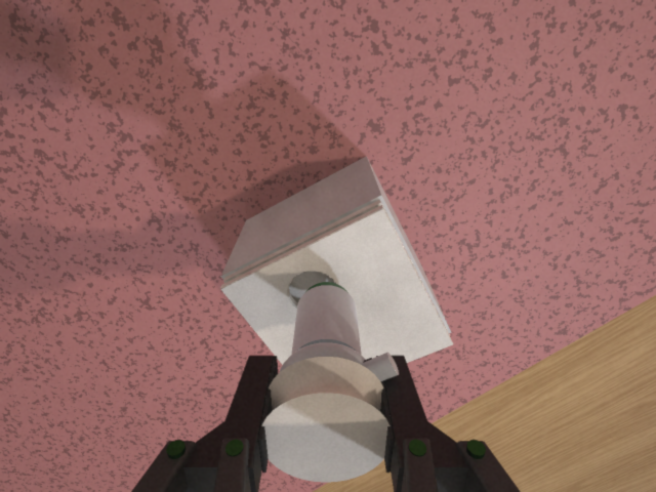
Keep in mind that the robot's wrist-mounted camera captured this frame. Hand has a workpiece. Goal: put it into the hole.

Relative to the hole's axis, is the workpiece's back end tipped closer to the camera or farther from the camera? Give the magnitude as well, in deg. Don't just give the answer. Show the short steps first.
If it were straight, the workpiece would be seen about 36° from end-on
It's seen about 34° from end-on
Its back end leans 36 - 34 = 2° closer to the camera, so its tip points farther from the camera
Answer: closer, 2°
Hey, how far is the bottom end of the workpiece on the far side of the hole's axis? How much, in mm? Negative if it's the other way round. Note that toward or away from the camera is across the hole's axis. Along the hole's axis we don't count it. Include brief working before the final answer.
Tip at (326, 301), hole at (312, 292)
Gap along the axis ≈ 6.4 mm
Pushed straight in, it lands at (326, 293)
Its miss has a component of 0.8 px farther from the camera
Scale that way ≈ 1.78 px/mm
Offset = 0.8 / 1.78 = 0.4 mm
Answer: 0.4
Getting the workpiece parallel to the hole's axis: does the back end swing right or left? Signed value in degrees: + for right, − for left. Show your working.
Tip at (326, 301)
50 mm back along its center line: (326, 387)
If it were straight, that would be at (327, 389)
The difference has a component of 1.3 px left
At about 2.98 px/mm, that's 1.3 / 2.98 = 0.4 mm
Its back end leans asin(0.4 / 50) = 0° that way
Answer: 0
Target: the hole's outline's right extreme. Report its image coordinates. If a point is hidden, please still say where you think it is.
(336, 293)
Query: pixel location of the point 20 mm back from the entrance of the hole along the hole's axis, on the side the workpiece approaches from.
(311, 319)
